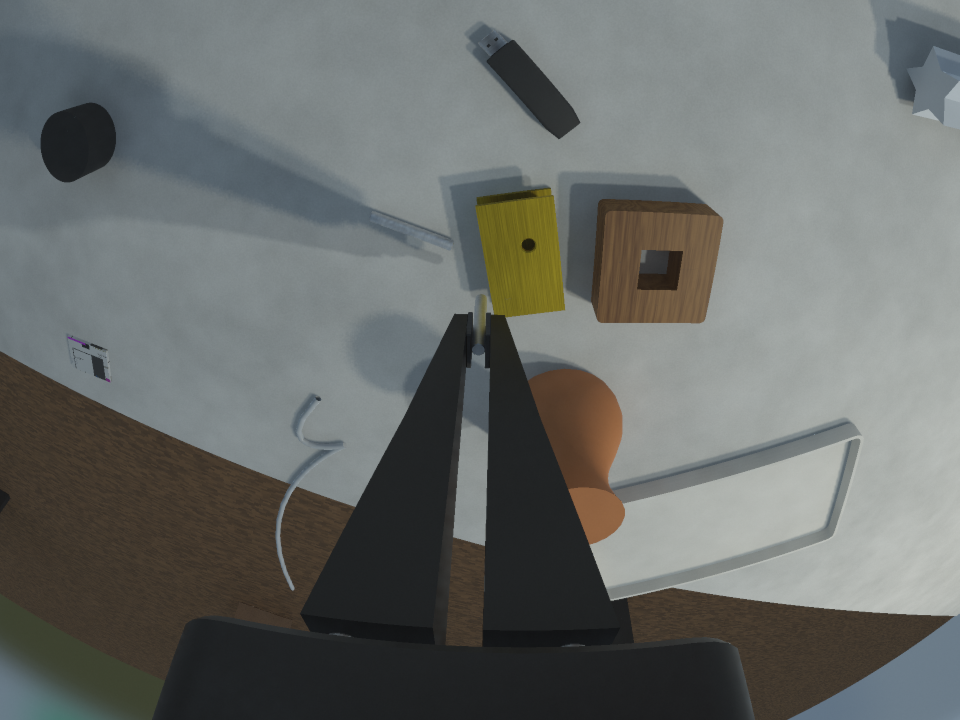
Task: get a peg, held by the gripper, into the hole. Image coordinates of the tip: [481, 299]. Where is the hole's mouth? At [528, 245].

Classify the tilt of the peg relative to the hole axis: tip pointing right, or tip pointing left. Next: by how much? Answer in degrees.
0°

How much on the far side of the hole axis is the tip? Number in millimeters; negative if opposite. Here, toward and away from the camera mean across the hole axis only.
18

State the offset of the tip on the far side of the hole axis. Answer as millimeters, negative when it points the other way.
18
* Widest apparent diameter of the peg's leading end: 12 px
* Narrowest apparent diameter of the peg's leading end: 10 px
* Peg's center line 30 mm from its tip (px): [478, 340]
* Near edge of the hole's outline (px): [528, 239]
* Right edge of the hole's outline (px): [535, 245]
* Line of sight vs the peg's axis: 28°
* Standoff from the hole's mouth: 10 mm
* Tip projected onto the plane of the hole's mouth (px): [481, 287]
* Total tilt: 0°
